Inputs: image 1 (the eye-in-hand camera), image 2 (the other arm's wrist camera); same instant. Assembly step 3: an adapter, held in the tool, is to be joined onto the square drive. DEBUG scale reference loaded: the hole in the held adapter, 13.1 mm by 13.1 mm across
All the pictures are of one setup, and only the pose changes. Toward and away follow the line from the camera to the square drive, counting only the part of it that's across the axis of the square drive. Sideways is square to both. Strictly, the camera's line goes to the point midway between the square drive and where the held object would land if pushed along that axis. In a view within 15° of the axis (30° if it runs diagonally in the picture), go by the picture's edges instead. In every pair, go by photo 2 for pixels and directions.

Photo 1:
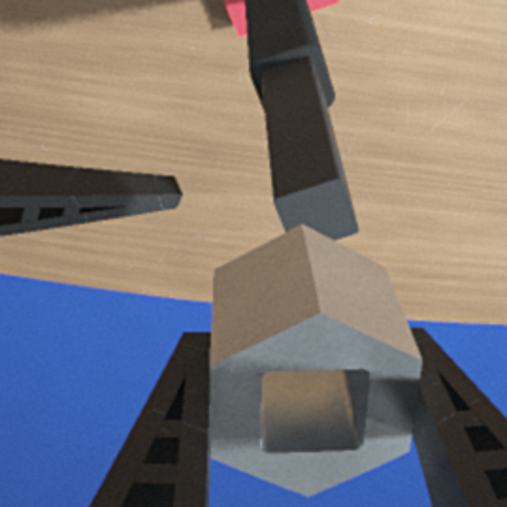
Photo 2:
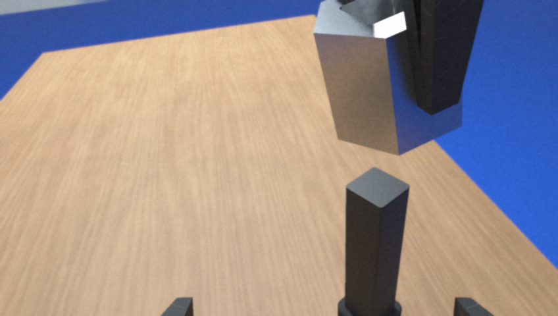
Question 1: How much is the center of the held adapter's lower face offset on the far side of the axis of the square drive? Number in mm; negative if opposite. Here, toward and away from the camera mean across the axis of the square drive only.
-4.4

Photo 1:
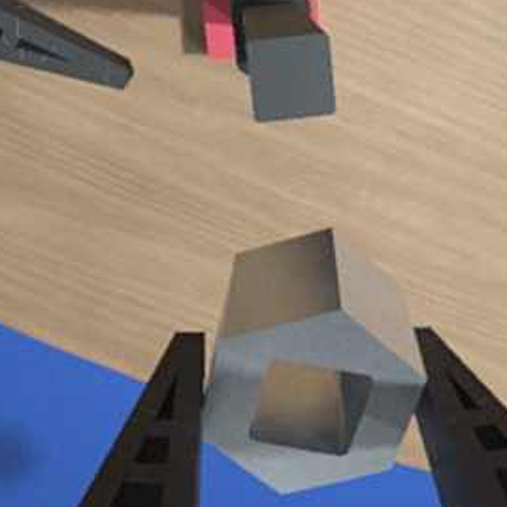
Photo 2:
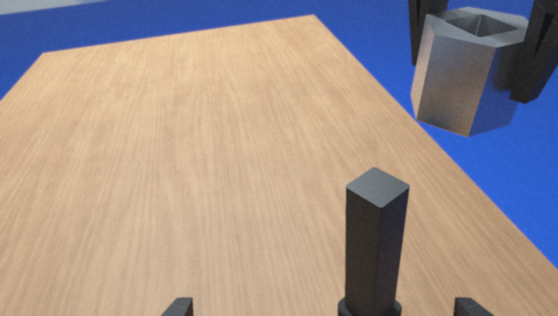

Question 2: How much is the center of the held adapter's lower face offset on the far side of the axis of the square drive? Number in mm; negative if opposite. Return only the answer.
28.9

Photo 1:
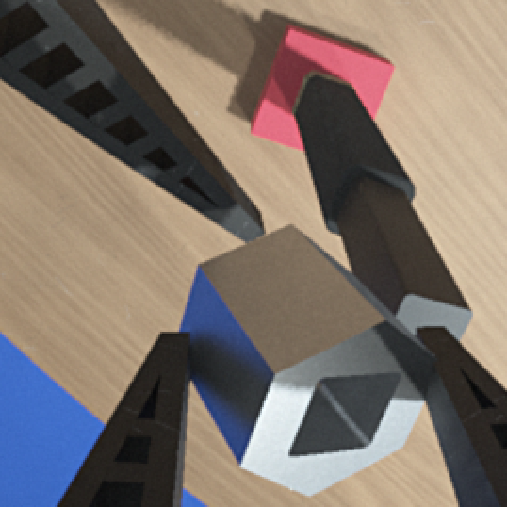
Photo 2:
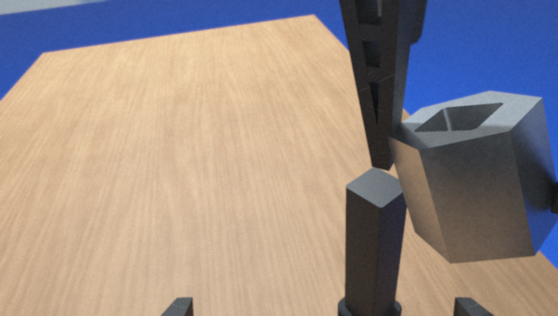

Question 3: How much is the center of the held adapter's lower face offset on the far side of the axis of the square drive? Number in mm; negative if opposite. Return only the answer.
-13.1
